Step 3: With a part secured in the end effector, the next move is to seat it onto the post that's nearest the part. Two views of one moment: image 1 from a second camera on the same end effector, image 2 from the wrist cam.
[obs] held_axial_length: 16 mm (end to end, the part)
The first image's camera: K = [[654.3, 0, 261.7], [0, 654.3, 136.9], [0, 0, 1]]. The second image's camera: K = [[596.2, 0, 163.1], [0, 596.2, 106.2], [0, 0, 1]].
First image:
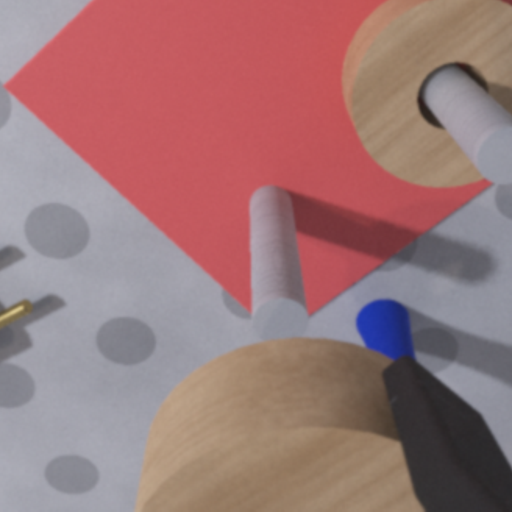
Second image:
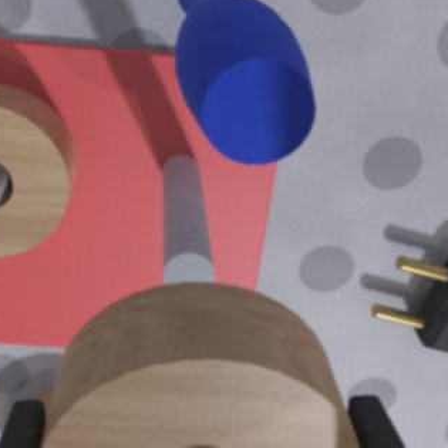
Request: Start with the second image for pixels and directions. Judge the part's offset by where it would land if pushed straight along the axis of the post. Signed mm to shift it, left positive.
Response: -0.7 mm

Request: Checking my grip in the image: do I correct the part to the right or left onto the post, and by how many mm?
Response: Right, 0.7 mm

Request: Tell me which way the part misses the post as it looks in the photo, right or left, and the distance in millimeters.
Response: Left, 0.7 millimeters
